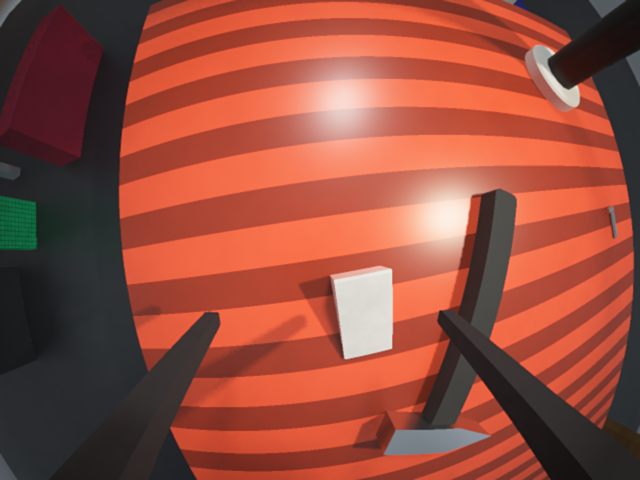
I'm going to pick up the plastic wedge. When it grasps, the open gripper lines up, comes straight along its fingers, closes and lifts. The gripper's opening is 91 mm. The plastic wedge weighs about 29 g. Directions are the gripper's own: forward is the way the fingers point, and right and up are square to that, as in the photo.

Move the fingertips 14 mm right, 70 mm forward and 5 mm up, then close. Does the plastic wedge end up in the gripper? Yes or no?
No

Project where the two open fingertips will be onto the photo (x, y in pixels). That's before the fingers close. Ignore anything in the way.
(274, 257) and (412, 257)

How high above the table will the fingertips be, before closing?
10 mm
